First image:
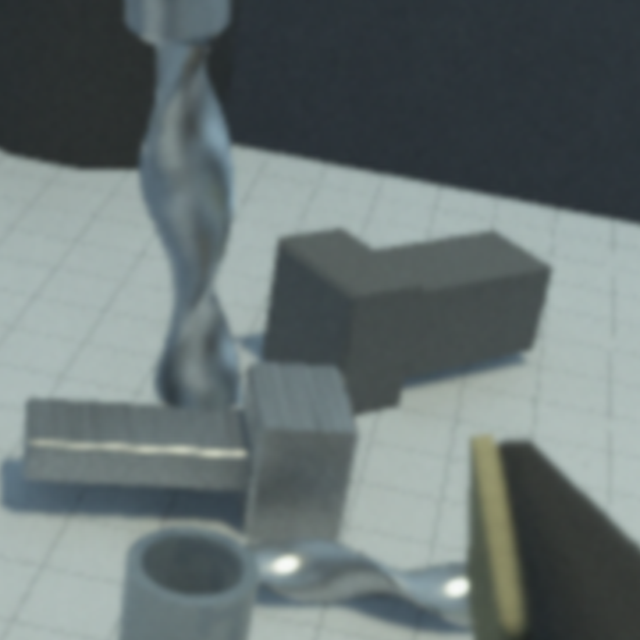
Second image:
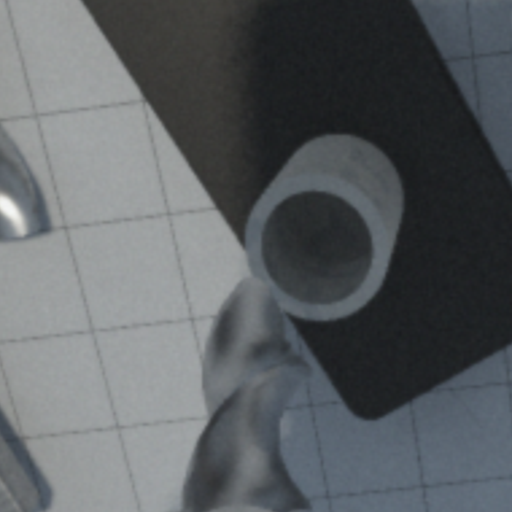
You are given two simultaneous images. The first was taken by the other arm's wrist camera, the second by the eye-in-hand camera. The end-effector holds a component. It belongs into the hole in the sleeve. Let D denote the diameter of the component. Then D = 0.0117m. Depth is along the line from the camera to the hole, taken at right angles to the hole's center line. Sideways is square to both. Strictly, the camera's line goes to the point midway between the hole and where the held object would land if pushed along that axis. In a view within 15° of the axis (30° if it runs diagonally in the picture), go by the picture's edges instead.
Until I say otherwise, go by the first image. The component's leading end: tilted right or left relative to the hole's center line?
Right
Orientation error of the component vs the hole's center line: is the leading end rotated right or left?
Right
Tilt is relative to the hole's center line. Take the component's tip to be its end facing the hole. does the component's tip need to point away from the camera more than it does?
no
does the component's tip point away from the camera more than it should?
yes
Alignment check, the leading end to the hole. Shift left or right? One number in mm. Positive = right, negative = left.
+2
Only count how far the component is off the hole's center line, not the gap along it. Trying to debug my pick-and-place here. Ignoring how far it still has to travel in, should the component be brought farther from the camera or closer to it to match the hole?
Closer
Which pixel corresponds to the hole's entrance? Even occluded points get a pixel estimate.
(192, 564)
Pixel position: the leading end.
(198, 399)
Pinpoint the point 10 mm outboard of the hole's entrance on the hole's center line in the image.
(200, 504)
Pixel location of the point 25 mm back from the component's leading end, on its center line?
(189, 229)
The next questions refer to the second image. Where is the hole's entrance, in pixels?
(316, 248)
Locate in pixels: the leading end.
(260, 324)
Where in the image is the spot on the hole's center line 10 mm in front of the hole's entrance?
(307, 267)
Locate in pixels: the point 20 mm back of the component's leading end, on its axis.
(255, 401)
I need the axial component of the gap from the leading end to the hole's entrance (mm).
23
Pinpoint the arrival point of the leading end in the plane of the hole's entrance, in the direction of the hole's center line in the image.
(288, 274)
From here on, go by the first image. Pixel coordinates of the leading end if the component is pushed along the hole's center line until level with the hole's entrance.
(180, 543)
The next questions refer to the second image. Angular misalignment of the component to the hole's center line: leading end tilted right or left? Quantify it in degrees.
9 deg left
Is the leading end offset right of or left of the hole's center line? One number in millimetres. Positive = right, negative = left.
-2
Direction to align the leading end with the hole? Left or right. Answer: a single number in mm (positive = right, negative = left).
+2
